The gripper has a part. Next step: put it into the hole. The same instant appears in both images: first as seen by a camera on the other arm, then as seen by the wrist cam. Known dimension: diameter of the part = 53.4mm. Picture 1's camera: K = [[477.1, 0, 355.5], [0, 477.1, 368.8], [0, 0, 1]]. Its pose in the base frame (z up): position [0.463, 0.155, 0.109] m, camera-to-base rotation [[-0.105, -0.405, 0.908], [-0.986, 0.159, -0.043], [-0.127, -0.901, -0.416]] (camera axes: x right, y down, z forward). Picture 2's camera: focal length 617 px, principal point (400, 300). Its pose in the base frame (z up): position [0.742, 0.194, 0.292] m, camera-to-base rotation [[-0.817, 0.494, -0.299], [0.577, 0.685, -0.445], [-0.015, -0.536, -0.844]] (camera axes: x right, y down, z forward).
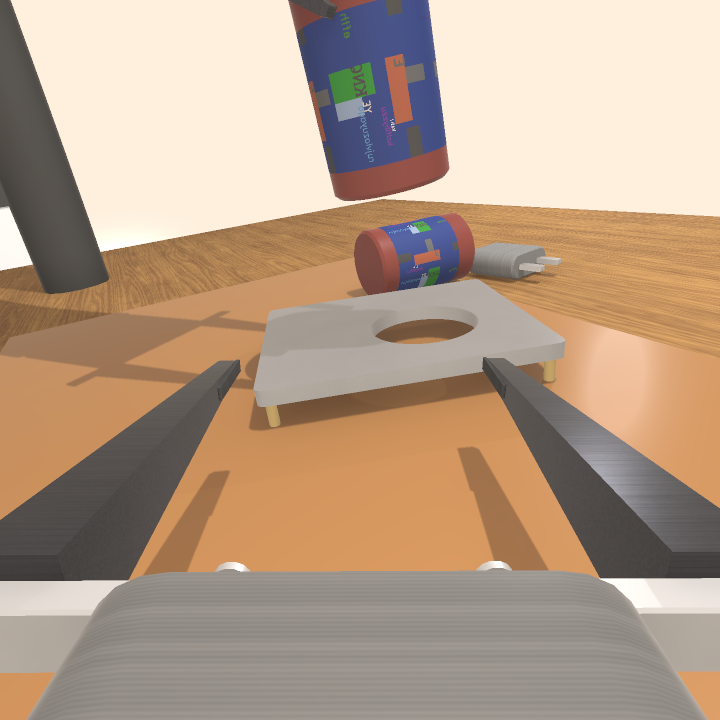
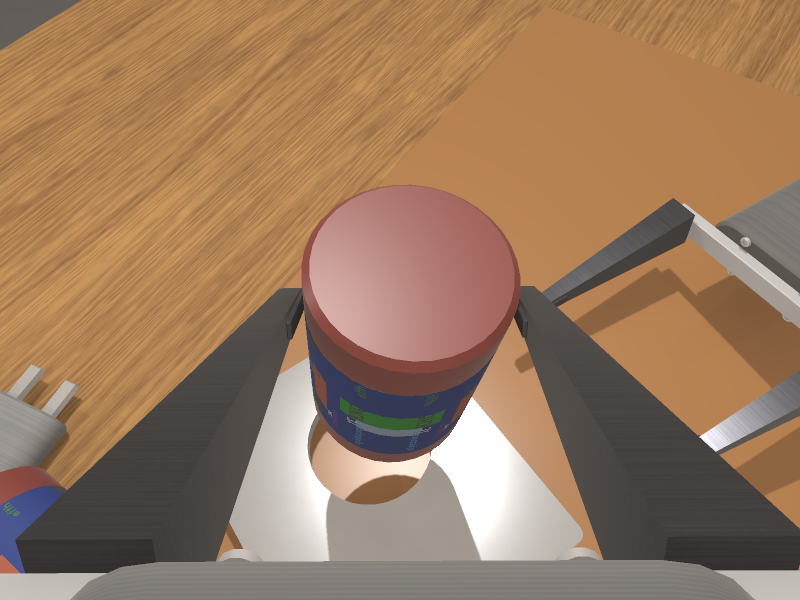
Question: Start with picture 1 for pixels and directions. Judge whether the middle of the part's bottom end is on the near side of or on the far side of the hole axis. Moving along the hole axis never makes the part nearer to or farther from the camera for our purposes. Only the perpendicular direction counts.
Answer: near side
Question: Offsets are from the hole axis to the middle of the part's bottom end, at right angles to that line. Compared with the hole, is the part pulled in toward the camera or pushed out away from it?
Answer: Pulled in
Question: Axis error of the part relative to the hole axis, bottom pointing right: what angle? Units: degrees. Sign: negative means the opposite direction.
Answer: 5
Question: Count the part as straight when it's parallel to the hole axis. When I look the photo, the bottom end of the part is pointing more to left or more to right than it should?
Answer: right
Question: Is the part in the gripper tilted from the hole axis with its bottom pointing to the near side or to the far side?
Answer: far side
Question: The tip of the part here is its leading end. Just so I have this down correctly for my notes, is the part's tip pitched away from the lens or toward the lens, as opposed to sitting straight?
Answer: Away
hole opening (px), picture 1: (423, 323)
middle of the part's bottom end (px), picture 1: (391, 185)
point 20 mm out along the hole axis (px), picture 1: (420, 287)
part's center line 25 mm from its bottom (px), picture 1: (380, 126)
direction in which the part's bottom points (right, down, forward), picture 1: [0.22, 0.86, 0.46]
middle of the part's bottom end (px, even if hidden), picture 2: (389, 388)
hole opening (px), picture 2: (370, 440)
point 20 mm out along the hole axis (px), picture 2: (367, 425)
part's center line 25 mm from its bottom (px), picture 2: (394, 360)
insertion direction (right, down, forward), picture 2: [0.01, 0.54, 0.84]
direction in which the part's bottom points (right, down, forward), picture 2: [-0.09, 0.48, 0.87]
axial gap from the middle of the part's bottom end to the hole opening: 7.12 cm
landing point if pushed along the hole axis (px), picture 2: (393, 453)
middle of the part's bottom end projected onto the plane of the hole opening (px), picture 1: (404, 330)
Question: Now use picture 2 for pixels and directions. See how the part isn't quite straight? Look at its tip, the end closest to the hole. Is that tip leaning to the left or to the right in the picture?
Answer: Left
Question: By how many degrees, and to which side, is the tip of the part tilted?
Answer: 5° to the left
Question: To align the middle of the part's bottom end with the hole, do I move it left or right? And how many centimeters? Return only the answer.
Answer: 1.00 cm left
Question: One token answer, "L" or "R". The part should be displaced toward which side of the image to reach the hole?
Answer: L
